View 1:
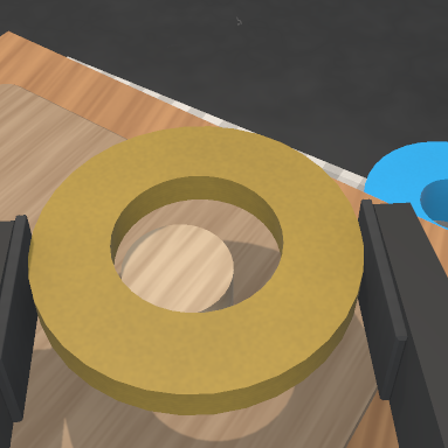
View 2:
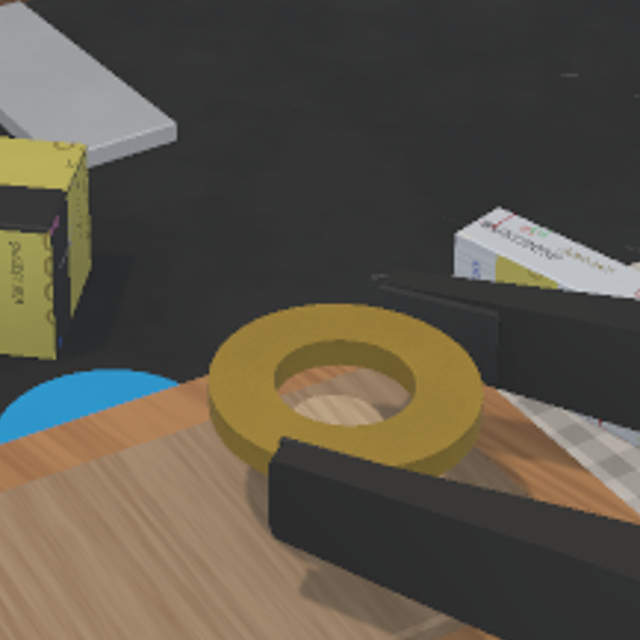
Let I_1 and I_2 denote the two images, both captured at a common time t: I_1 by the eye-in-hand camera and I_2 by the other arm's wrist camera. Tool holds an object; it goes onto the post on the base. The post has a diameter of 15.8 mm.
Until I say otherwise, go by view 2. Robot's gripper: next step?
Shift the object 3 mm toward the camera. Then slide it straight on.
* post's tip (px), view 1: [177, 267]
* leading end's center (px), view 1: [198, 262]
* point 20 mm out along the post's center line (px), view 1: [170, 168]
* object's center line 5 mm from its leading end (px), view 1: [197, 239]
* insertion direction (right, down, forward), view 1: [-0.01, 0.76, 0.65]
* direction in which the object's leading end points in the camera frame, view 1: [-0.01, 0.76, 0.65]
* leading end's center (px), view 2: [344, 407]
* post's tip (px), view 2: [335, 424]
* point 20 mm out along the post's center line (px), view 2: [338, 321]
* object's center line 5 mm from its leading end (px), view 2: [344, 382]
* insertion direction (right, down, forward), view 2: [0.03, 0.92, 0.39]
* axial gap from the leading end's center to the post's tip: 1 mm
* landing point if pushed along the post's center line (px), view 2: [343, 414]
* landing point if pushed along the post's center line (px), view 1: [198, 268]
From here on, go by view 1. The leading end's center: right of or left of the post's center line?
right
